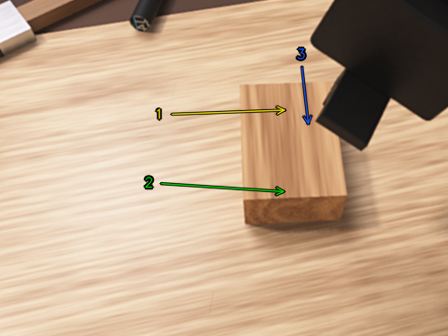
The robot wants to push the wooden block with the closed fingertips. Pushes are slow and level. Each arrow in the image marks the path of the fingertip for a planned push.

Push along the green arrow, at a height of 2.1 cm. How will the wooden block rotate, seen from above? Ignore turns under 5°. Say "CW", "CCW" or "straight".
CCW
